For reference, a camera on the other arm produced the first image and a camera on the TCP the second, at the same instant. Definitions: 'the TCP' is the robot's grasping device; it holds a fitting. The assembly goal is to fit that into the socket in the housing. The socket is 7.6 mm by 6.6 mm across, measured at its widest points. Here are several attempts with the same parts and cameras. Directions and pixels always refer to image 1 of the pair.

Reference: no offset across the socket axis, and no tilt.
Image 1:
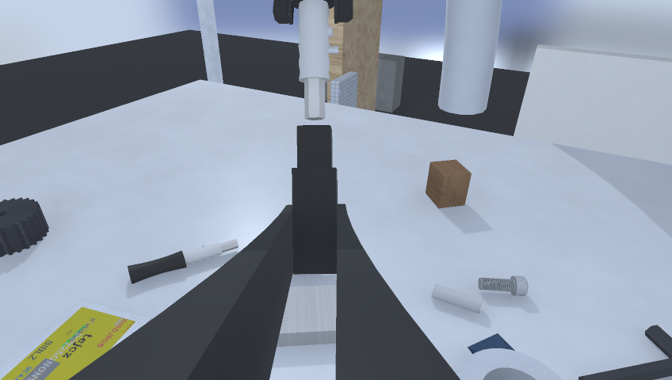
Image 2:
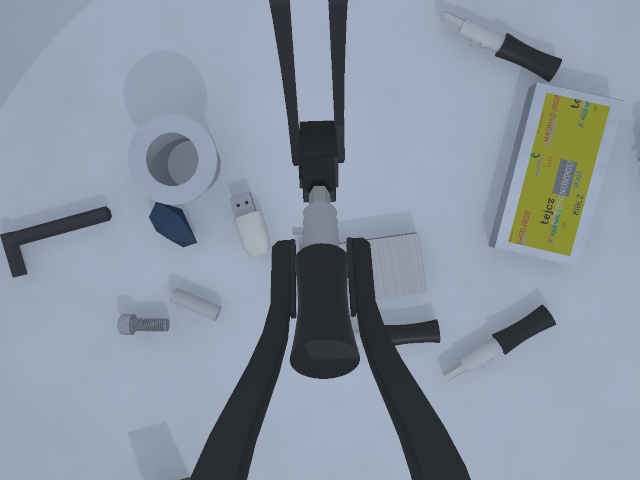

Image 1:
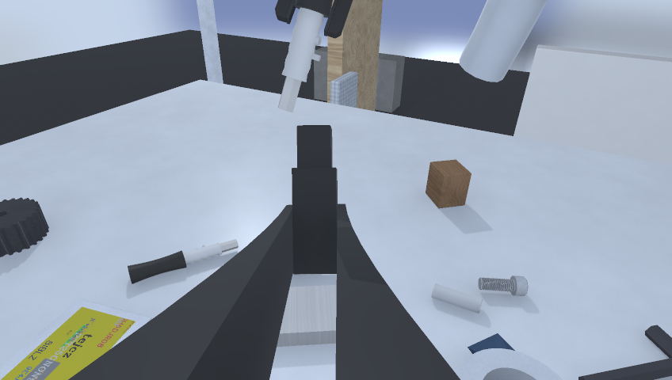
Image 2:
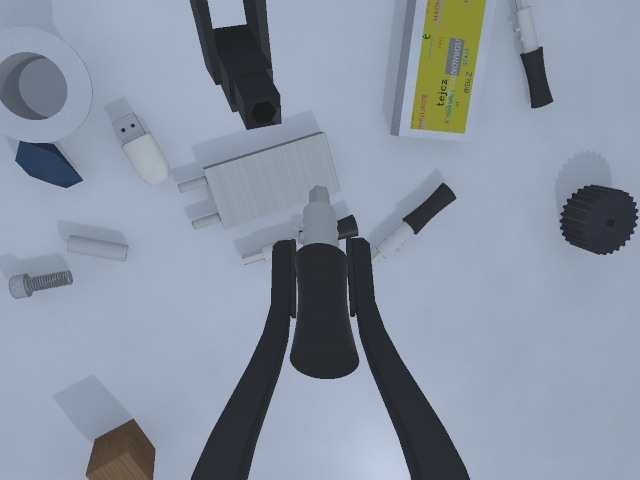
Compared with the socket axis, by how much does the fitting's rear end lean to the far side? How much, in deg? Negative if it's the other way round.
-16
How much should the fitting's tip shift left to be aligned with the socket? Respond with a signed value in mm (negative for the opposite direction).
-10.2
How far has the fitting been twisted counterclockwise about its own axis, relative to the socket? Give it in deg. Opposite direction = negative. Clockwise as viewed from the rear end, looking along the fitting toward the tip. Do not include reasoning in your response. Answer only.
-15
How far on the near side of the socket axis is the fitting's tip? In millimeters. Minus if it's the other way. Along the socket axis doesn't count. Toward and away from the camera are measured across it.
-26.8
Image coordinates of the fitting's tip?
[285, 110]
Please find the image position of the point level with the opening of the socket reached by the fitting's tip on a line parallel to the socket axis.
[285, 137]

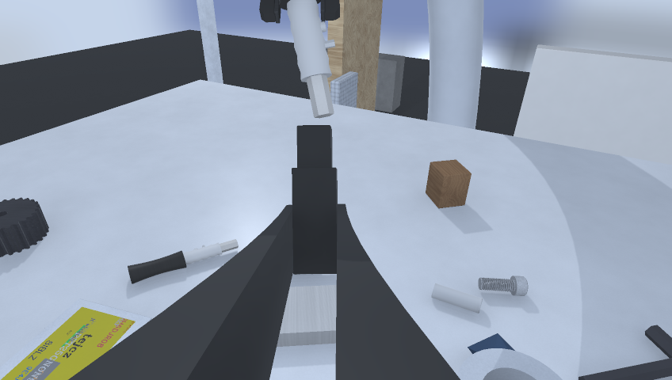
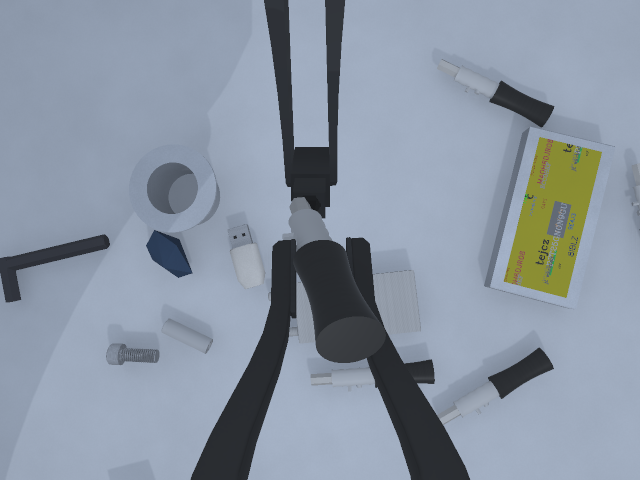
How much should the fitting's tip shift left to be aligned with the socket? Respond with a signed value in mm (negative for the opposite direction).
3.0
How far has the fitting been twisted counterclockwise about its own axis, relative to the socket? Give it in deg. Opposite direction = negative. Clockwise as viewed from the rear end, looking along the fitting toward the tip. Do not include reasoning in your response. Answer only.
1
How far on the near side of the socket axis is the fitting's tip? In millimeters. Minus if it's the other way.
1.6
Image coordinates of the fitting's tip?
[324, 115]
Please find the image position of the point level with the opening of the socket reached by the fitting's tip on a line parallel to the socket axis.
[324, 126]

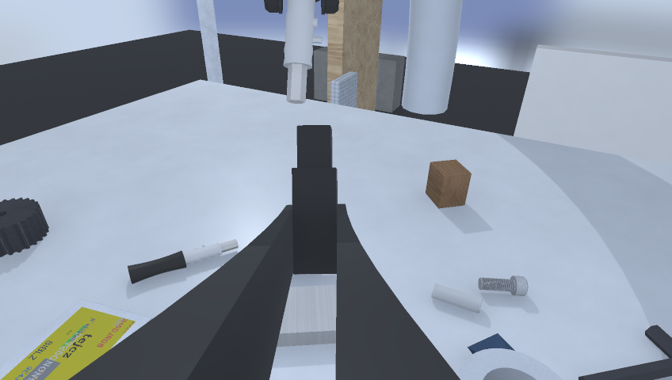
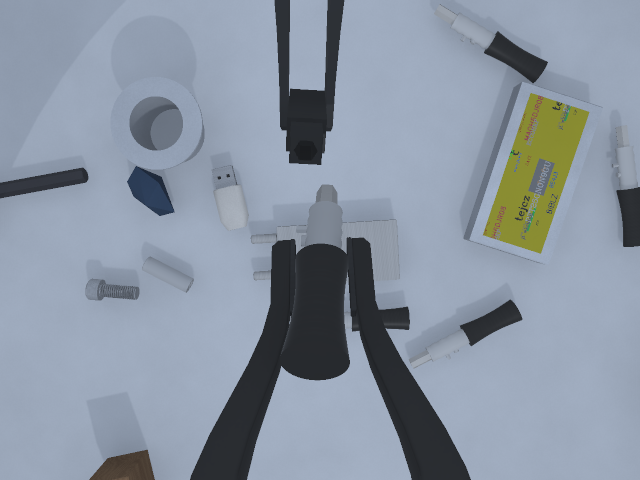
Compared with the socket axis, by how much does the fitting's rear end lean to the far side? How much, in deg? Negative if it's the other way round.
1
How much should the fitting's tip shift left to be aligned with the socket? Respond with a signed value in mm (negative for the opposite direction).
-6.2
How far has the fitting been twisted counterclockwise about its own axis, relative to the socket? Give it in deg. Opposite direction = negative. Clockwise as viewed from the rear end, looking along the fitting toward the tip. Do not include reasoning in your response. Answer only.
3
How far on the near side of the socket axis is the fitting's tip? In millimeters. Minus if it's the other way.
-9.9
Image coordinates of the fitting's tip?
[295, 101]
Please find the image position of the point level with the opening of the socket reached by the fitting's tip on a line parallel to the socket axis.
[296, 131]

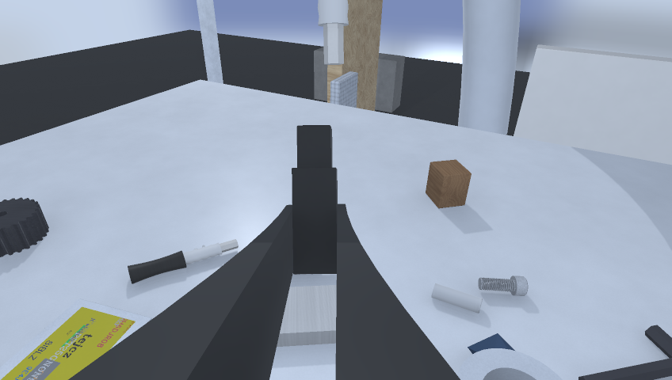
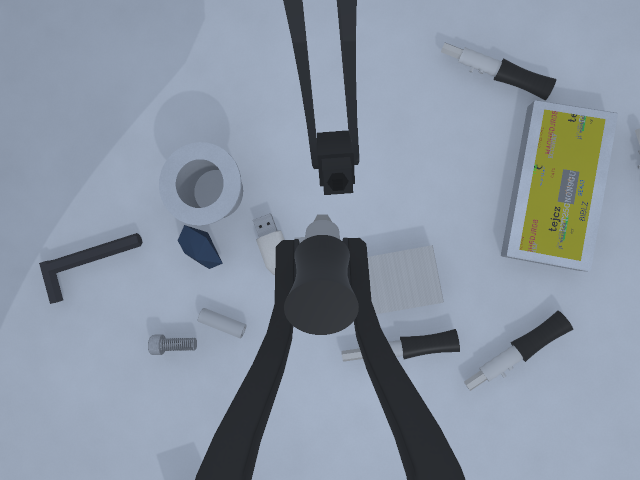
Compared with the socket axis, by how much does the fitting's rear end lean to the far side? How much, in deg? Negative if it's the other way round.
-12
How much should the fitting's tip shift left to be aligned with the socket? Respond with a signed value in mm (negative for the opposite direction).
6.4
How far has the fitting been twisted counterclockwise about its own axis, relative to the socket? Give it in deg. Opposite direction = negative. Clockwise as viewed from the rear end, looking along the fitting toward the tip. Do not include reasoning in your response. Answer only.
-3
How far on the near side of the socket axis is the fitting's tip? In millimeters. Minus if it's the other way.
-5.1
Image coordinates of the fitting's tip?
[333, 64]
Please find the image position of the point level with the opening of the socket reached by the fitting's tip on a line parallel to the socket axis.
[334, 129]
